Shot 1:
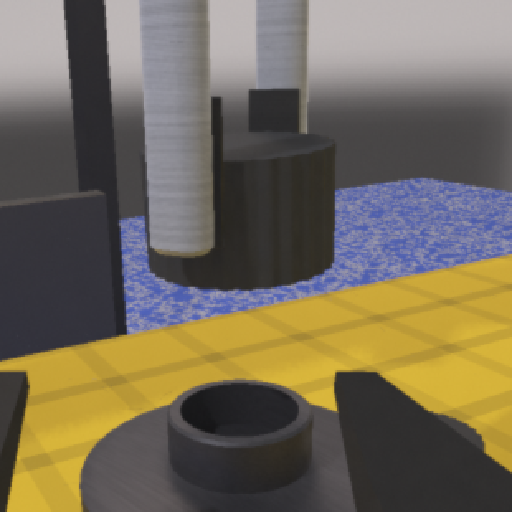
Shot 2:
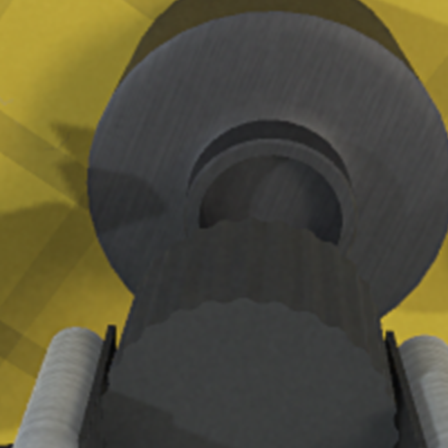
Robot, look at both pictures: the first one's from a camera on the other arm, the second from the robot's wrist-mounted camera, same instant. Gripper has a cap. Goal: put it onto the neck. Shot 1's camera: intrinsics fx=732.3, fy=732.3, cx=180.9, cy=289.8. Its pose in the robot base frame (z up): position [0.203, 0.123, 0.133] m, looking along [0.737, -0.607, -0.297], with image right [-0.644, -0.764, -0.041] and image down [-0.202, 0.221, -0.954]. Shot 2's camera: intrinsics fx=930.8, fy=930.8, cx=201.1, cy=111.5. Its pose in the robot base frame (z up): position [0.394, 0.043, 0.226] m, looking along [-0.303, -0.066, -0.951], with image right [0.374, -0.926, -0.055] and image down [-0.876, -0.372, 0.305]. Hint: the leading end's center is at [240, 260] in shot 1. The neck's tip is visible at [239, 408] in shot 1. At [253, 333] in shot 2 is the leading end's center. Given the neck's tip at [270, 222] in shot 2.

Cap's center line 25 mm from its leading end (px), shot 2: [246, 427]
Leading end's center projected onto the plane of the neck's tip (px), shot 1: [243, 415]
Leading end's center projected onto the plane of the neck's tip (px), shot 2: [254, 232]

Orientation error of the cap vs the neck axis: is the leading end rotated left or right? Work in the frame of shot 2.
Right

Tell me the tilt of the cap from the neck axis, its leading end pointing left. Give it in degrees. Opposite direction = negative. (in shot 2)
-2

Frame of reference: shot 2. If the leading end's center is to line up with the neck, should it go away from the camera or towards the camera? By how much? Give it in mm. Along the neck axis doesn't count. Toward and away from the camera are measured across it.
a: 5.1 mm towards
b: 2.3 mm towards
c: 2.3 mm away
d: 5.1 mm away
b

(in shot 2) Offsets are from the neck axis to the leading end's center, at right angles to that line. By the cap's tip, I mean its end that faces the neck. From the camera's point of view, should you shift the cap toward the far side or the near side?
The near side
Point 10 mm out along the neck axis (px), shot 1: [238, 371]
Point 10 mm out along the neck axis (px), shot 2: [270, 243]

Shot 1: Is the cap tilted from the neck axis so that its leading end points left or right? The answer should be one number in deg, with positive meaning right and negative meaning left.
1
